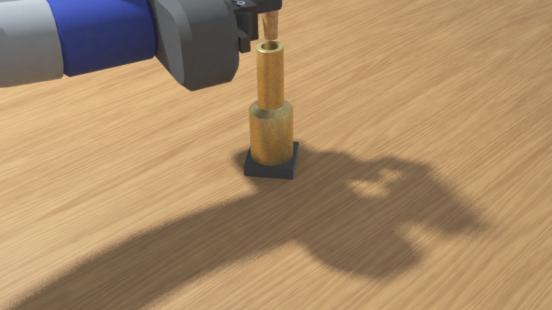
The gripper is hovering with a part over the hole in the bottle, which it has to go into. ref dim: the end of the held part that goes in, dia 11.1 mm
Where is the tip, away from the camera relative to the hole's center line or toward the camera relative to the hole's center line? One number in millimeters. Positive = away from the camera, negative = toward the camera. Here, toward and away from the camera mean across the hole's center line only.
10.4
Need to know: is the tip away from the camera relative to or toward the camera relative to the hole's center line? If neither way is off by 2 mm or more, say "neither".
away
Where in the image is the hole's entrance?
(269, 46)
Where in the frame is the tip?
(271, 37)
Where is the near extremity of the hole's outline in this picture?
(269, 50)
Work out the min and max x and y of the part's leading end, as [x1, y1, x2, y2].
[264, 35, 277, 40]
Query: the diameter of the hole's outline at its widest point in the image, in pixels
18 px
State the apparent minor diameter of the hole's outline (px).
7 px
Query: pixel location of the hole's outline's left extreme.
(260, 46)
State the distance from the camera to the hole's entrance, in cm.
38.4 cm
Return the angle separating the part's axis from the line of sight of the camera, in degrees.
67°
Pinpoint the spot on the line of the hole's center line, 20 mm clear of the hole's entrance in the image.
(269, 16)
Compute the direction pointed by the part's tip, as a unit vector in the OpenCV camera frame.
[0.04, 0.83, 0.56]
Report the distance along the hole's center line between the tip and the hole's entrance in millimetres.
1.3 mm
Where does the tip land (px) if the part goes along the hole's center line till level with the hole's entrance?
(271, 39)
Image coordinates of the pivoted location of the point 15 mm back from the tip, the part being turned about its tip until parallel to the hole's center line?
(270, 16)
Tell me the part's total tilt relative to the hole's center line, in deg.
2°
